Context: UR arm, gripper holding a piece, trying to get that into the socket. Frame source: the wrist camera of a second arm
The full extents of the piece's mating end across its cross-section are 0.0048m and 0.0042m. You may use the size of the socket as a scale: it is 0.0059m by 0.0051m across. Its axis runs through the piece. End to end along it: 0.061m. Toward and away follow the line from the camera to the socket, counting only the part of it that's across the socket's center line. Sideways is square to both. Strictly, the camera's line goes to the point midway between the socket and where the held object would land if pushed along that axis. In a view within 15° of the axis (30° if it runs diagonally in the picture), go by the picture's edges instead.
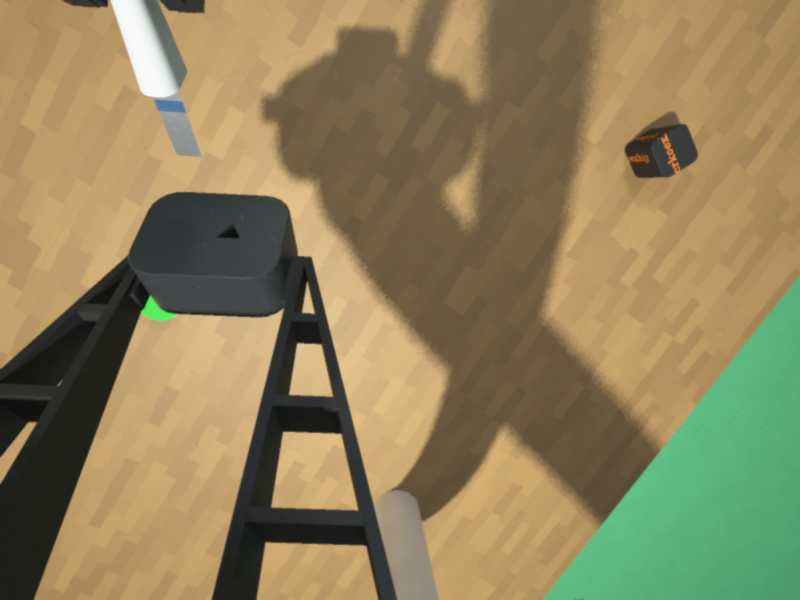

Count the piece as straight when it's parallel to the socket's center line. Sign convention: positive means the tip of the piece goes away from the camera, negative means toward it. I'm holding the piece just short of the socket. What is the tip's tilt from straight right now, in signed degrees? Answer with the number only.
3

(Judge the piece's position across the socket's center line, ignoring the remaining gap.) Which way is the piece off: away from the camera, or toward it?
toward

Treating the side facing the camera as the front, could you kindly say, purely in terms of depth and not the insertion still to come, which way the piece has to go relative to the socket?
Toward the back

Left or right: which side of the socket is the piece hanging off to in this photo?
left

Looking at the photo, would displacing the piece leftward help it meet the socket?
No

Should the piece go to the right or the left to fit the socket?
It should go to the right.
